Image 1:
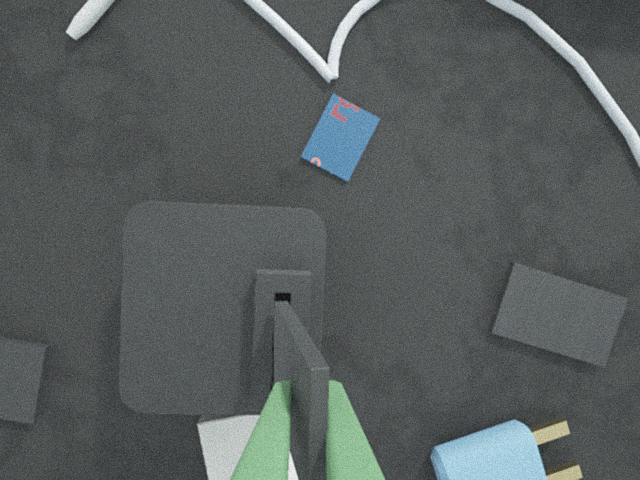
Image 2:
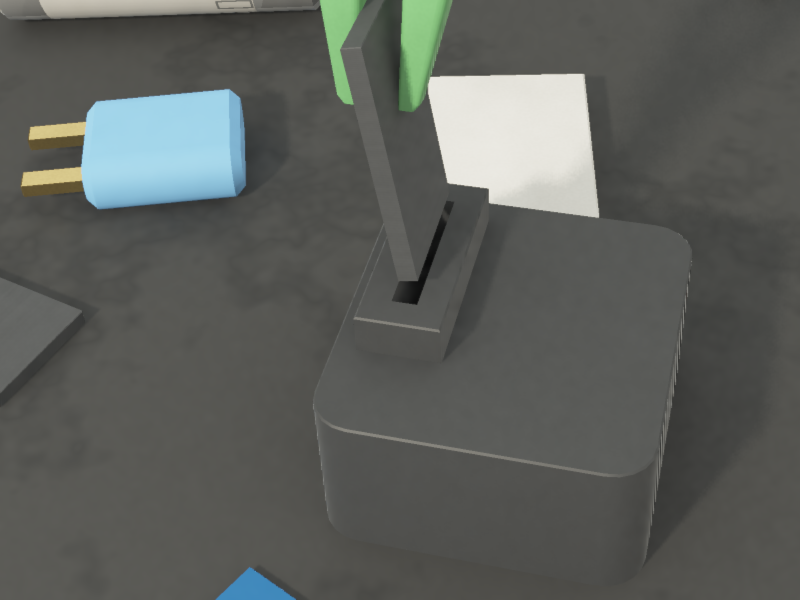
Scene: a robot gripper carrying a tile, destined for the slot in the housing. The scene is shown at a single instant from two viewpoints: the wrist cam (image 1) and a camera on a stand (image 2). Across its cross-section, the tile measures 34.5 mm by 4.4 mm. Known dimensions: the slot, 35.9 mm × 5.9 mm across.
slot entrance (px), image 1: (280, 342)
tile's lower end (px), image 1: (280, 349)
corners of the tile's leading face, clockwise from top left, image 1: (274, 301), (287, 300), (286, 395), (273, 396)
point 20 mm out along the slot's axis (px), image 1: (278, 360)
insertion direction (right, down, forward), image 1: [-0.06, -0.05, 1.00]
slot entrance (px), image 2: (424, 249)
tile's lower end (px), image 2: (425, 235)
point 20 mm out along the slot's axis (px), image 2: (421, 181)
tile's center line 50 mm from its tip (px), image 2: (379, 41)
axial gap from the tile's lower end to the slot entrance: 3.0 mm
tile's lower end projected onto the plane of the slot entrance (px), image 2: (425, 245)
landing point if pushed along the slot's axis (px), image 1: (280, 346)
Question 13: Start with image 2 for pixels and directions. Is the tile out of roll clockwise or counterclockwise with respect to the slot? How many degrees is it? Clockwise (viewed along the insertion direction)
counterclockwise, 2°
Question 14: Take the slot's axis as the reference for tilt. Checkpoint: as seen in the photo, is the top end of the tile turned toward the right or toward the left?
left
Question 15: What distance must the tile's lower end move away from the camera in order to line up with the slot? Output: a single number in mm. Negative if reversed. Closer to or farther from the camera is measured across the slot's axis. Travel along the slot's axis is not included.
-1.5
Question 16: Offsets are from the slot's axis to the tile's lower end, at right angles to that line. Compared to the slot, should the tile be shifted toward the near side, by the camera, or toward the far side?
Toward the near side, 1.5 mm.
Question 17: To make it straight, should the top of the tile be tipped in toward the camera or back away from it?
It should be tipped 7 degrees in toward the camera.
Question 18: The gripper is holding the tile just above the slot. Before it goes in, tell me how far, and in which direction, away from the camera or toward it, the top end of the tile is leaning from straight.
7 degrees, away from the camera
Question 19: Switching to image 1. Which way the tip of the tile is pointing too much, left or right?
It points too much to the left.
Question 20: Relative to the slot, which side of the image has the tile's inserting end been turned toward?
Left
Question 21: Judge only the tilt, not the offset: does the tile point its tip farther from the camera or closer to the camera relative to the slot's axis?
closer
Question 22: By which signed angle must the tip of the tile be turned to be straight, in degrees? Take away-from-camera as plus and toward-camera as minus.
+4°
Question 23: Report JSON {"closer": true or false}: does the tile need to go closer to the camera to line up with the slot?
{"closer": true}
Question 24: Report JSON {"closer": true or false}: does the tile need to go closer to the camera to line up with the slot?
{"closer": true}
